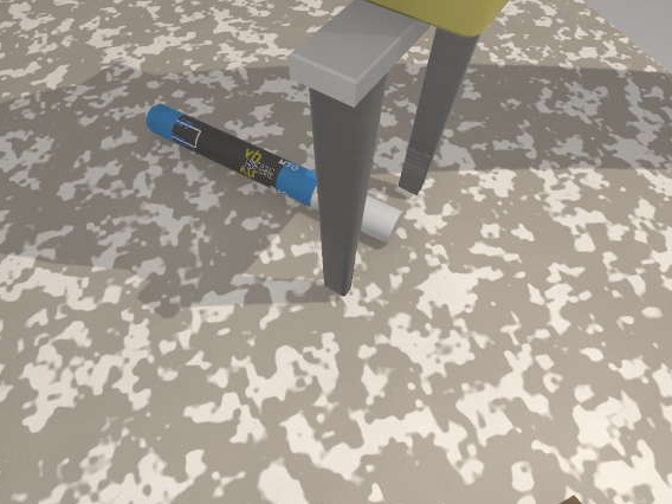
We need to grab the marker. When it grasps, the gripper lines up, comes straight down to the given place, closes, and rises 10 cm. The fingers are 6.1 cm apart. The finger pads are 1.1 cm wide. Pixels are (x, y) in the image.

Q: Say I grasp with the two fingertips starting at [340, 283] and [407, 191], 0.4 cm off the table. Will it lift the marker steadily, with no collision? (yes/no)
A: yes
